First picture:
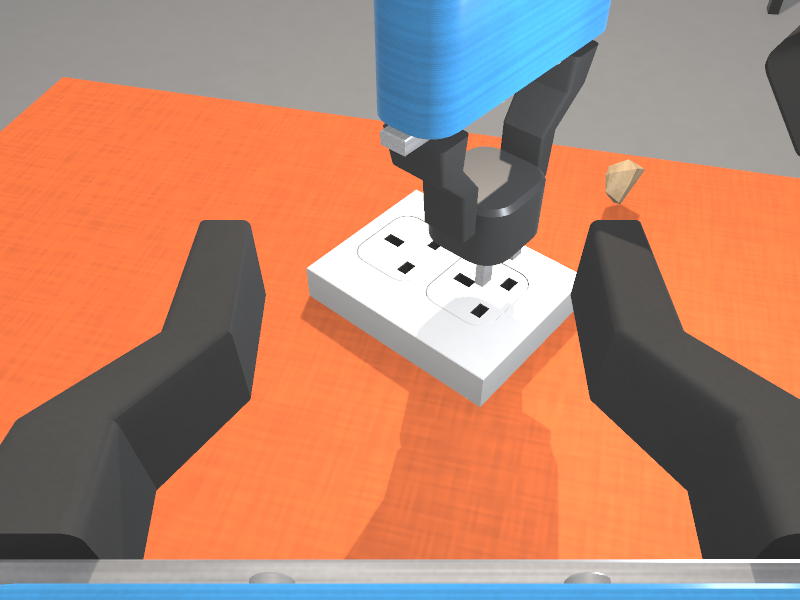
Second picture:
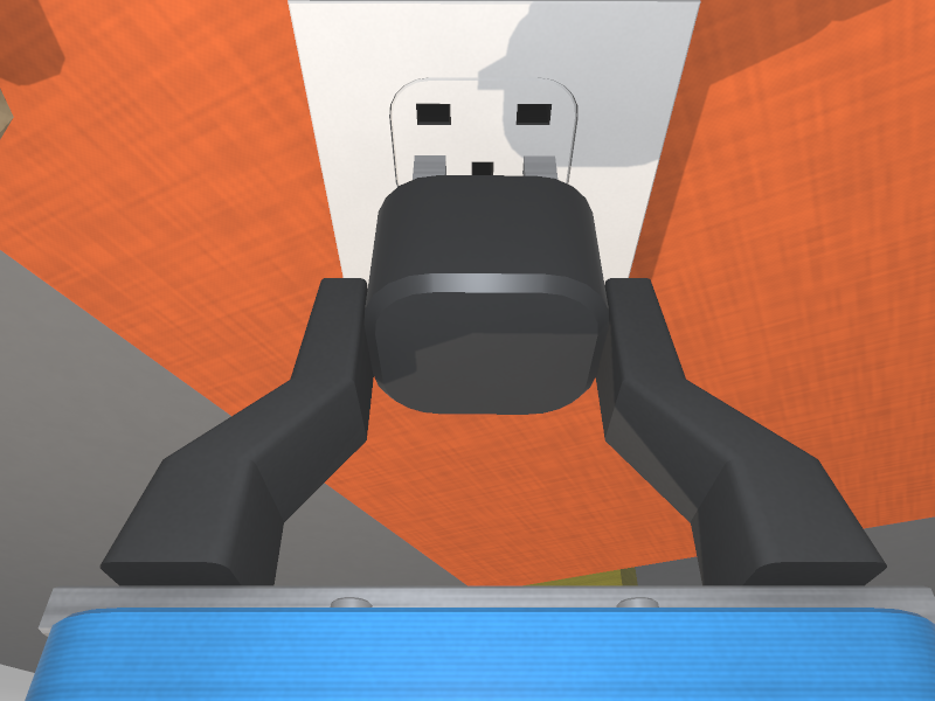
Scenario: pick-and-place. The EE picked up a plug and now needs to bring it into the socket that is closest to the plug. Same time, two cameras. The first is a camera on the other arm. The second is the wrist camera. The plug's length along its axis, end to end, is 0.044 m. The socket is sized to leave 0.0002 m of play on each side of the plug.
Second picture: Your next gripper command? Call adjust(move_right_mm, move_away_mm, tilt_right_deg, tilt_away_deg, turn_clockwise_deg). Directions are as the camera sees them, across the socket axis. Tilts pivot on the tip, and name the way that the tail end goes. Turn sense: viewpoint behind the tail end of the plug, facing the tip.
adjust(0.0, 0.0, 0, 0, 0)
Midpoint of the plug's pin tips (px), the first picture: (480, 259)
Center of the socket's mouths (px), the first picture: (477, 287)
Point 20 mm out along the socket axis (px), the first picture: (480, 254)
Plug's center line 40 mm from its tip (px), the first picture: (487, 184)
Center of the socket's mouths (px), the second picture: (482, 151)
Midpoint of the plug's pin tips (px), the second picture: (483, 199)
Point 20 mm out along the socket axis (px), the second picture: (483, 207)
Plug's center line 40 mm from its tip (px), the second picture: (485, 343)
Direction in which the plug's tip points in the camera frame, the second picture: [0.01, -0.78, 0.62]
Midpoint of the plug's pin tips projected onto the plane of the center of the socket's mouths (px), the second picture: (482, 151)
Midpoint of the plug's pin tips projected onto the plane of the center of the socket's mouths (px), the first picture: (477, 287)
